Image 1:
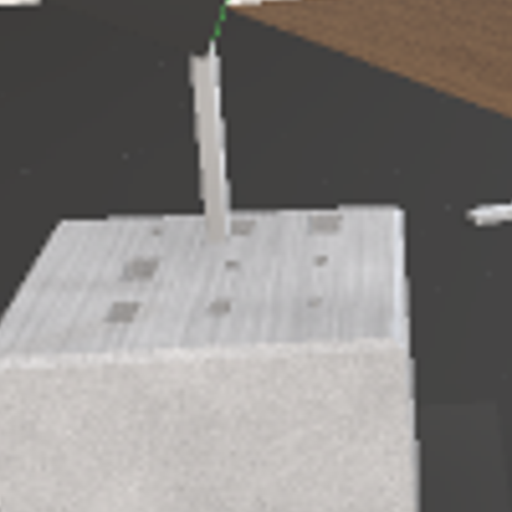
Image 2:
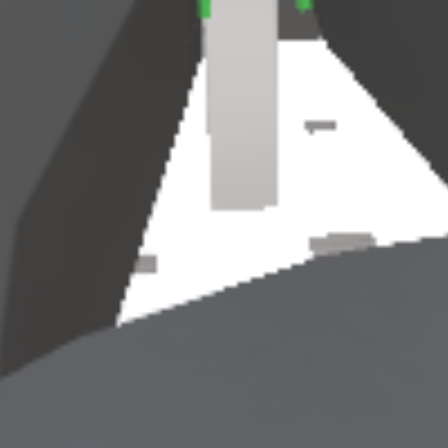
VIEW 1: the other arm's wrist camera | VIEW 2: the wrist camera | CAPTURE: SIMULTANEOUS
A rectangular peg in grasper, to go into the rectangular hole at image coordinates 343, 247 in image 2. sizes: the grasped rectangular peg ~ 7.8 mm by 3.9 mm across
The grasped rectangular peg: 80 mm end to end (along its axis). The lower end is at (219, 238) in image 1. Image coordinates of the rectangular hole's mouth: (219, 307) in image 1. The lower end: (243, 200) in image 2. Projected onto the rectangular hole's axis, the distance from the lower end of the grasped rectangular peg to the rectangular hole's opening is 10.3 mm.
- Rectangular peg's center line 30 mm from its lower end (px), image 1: (206, 89)
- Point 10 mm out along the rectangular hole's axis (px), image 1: (213, 259)
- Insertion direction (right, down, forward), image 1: [0.02, 0.90, 0.44]
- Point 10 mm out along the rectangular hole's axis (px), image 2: (342, 193)
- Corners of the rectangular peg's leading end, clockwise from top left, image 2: (212, 191), (272, 187), (275, 209), (214, 213)
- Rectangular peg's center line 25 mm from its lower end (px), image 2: (240, 46)
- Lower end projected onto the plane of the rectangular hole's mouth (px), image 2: (247, 255)
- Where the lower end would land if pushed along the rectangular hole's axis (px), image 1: (224, 287)

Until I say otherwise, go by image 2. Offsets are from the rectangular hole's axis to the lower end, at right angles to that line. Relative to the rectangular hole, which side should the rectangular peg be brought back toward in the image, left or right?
Right

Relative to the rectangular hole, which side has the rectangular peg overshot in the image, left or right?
Left

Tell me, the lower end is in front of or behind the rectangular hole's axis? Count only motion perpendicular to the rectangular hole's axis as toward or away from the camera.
In front

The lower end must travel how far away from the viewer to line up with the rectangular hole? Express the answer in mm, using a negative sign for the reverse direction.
+1.2

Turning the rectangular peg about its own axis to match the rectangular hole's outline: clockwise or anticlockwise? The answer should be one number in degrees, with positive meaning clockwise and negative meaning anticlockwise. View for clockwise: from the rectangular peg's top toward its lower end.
0.0

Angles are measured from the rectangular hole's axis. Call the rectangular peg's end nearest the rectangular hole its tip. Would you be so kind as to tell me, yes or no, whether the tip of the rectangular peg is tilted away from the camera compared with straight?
No

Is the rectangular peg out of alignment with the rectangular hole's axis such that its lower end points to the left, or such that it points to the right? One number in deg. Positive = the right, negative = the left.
-1.4

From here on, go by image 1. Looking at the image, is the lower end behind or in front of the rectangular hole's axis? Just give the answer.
Behind
